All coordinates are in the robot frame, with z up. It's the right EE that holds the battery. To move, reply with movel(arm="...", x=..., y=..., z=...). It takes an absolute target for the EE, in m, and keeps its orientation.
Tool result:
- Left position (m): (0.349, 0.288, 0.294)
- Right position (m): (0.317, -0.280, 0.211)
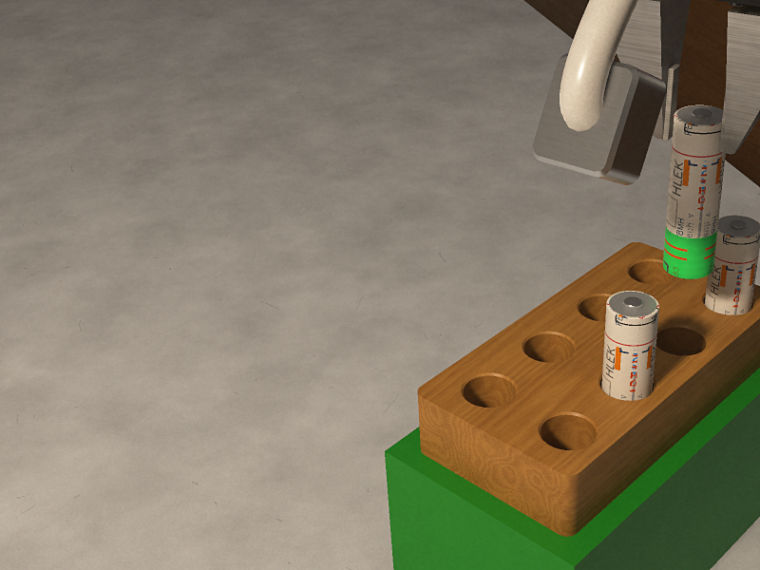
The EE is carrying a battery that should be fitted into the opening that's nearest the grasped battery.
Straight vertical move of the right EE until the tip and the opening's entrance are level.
movel(arm="right", x=0.317, y=-0.280, z=0.173)
